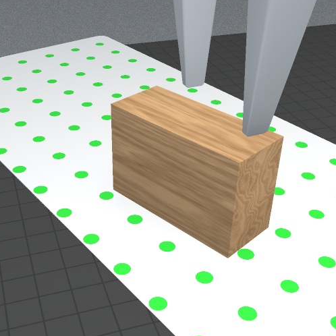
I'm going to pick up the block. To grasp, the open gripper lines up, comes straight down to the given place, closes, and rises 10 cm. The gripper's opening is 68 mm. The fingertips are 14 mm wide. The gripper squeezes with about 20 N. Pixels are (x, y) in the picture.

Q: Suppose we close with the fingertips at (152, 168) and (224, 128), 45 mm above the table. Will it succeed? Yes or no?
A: Yes
